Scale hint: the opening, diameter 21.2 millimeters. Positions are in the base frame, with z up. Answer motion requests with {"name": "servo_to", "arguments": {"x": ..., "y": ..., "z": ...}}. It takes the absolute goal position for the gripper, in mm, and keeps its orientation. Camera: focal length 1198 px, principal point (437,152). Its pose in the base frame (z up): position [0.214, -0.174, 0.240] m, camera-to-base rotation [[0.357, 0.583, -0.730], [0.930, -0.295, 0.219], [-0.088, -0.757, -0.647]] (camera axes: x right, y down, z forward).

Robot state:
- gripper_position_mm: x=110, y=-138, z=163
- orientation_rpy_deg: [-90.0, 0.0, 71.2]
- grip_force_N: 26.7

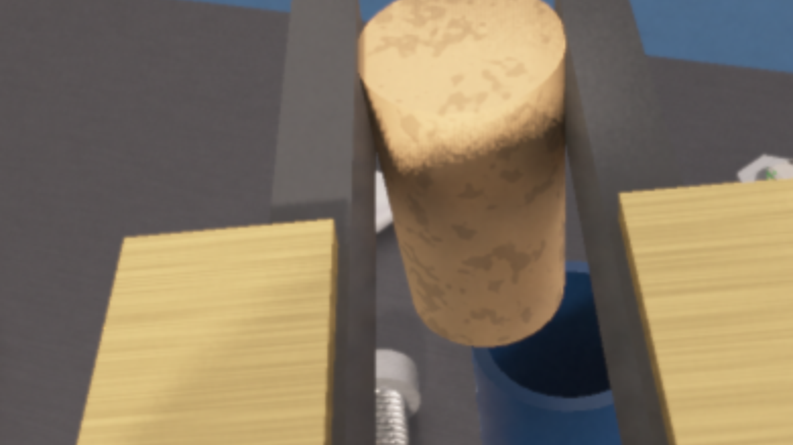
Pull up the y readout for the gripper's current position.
-138 mm
